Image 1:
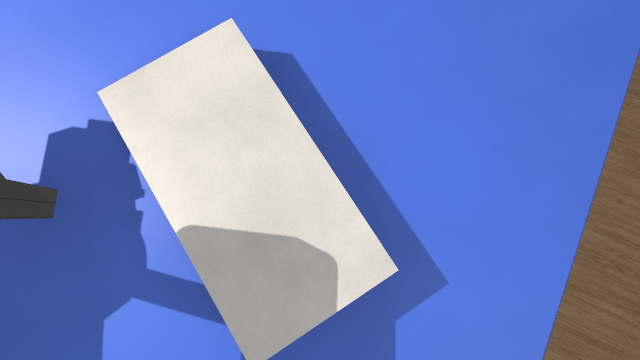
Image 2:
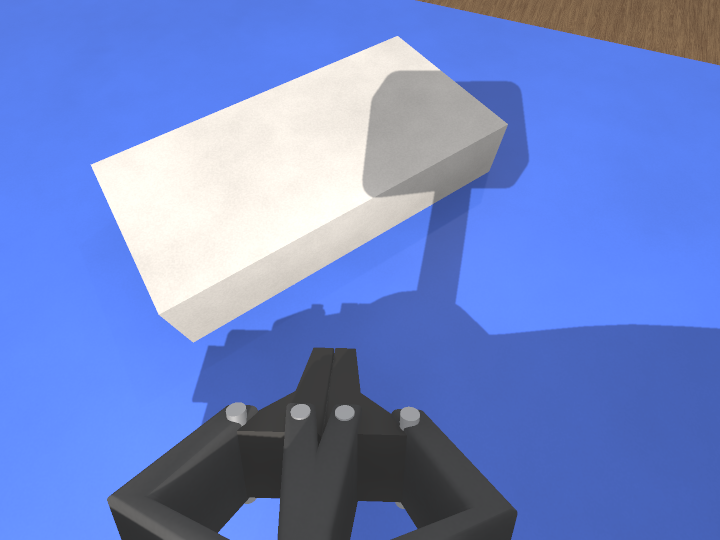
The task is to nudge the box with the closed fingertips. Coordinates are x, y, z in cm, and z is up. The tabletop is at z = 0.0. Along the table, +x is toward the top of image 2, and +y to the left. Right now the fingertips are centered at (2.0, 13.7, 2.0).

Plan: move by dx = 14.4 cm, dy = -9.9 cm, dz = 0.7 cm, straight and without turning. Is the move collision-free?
No

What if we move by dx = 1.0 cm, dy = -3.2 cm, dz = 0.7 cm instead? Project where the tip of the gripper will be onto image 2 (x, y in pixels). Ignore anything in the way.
(435, 338)

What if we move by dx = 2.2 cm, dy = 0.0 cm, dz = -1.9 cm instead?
(340, 330)
